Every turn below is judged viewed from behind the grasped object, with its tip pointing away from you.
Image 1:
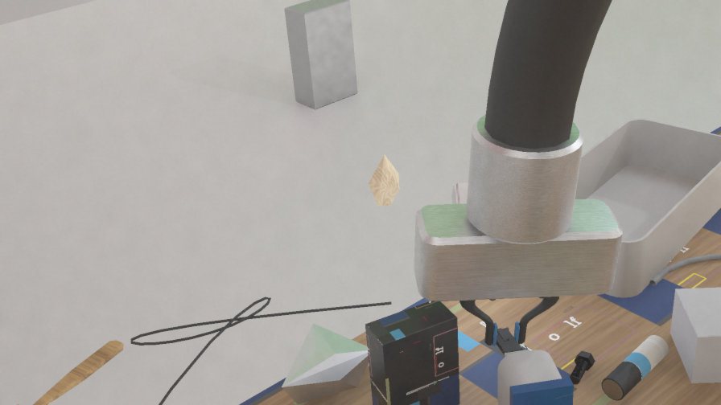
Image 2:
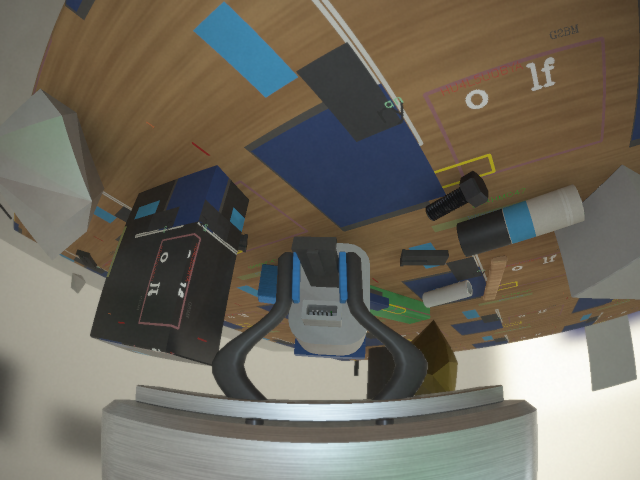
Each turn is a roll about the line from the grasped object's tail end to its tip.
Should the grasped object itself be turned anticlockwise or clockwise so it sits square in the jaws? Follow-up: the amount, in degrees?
8 degrees anticlockwise

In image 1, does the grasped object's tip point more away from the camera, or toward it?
toward
